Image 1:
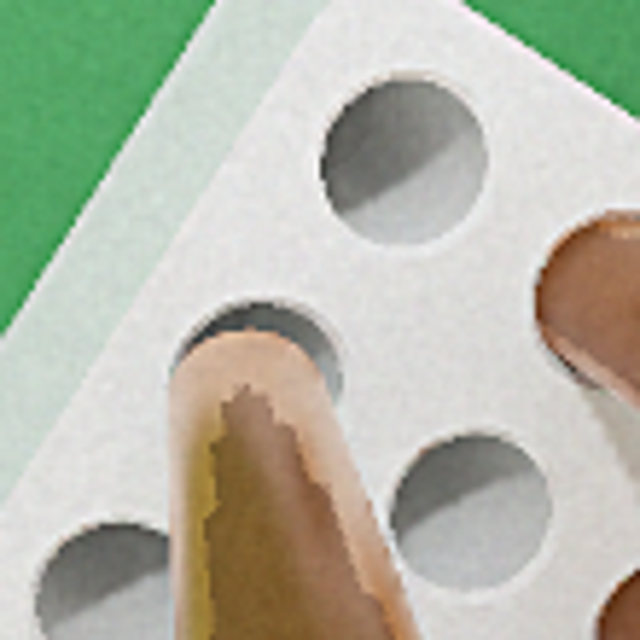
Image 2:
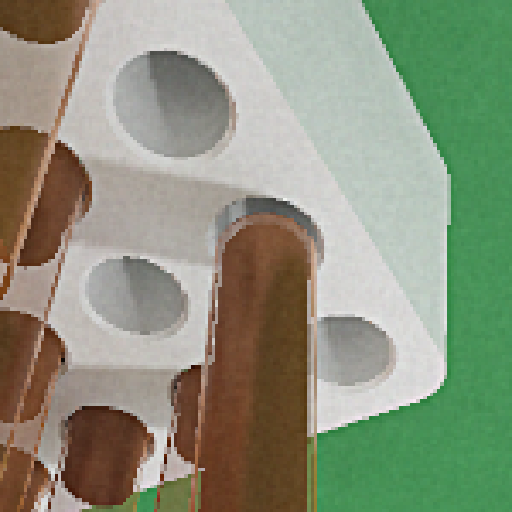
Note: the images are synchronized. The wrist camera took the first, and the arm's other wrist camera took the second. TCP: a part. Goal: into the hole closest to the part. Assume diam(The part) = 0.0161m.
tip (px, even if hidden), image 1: (246, 408)
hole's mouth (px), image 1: (261, 388)
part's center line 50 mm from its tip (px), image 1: (284, 586)
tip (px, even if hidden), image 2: (266, 255)
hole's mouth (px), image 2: (266, 246)
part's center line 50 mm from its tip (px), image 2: (254, 482)
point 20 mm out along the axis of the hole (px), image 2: (253, 334)
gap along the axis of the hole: 5 mm
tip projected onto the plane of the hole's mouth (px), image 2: (269, 234)
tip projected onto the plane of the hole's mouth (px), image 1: (237, 394)
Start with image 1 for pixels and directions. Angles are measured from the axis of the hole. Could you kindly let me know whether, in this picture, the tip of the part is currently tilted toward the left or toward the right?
The tip is tilted toward the right.
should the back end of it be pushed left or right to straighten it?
right
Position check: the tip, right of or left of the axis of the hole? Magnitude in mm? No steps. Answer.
left, 2 mm
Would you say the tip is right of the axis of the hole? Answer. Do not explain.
no
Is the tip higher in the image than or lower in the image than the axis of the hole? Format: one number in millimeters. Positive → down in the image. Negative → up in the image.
1
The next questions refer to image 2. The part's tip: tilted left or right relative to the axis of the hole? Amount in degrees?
left, 3 degrees
